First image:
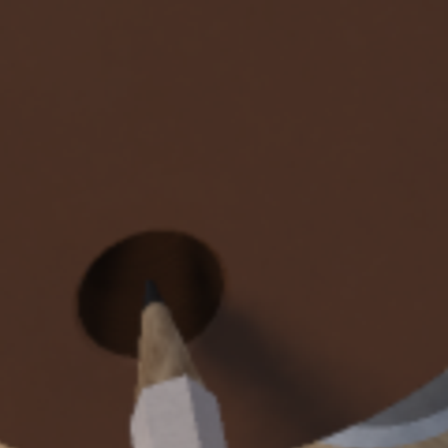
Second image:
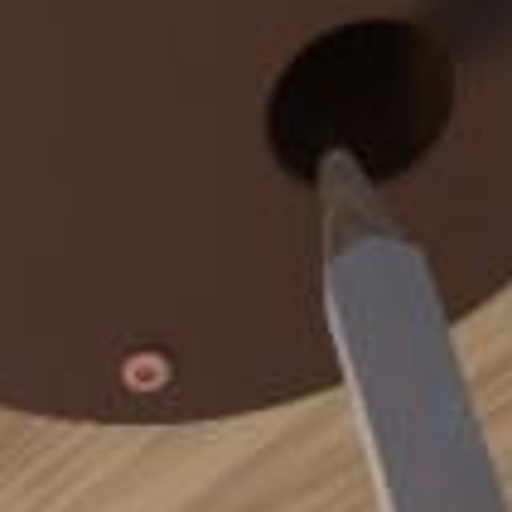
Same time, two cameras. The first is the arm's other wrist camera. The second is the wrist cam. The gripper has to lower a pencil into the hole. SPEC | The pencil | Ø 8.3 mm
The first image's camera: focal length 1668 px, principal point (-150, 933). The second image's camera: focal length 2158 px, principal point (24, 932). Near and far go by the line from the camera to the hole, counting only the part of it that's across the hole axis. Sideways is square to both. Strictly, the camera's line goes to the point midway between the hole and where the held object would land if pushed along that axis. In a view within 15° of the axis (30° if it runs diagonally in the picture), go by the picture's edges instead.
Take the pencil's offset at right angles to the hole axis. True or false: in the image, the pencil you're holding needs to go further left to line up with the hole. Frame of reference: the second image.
False

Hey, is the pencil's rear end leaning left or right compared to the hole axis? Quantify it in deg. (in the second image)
0°
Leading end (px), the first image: (149, 283)
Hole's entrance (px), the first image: (150, 300)
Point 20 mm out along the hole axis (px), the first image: (173, 426)
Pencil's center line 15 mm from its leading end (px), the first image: (166, 378)
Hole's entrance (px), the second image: (363, 111)
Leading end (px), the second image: (326, 127)
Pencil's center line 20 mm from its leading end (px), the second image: (373, 281)
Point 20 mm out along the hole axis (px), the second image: (412, 263)
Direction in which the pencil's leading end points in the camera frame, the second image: [-0.09, -0.80, 0.60]
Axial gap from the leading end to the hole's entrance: 1.9 mm
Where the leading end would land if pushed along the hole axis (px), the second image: (321, 113)
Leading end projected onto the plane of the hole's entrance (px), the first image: (147, 272)
